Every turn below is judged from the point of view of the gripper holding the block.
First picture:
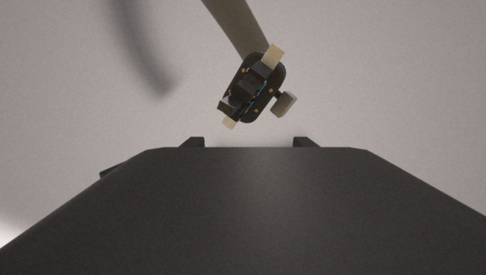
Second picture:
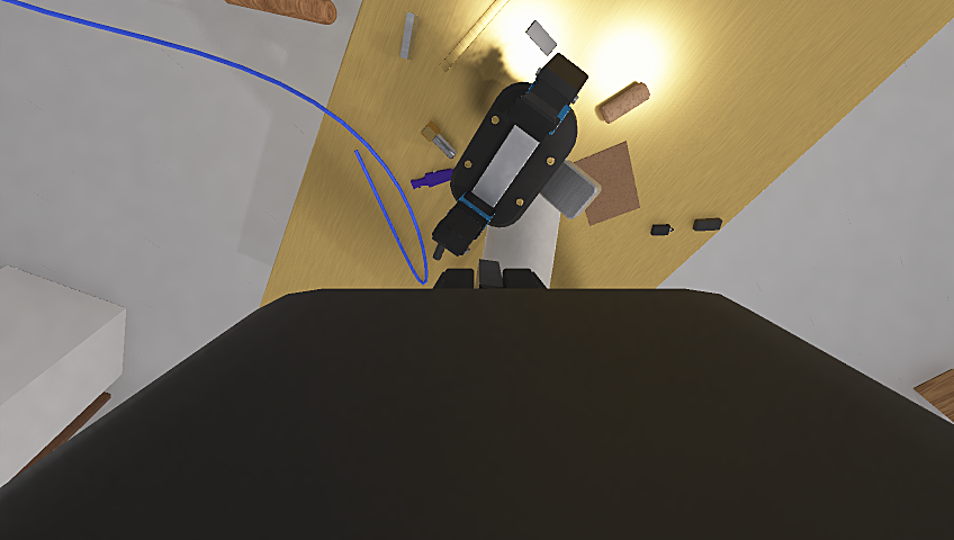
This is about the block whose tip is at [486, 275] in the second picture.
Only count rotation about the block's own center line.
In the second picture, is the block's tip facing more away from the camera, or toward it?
Away
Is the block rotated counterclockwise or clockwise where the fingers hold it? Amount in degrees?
Clockwise, 8°
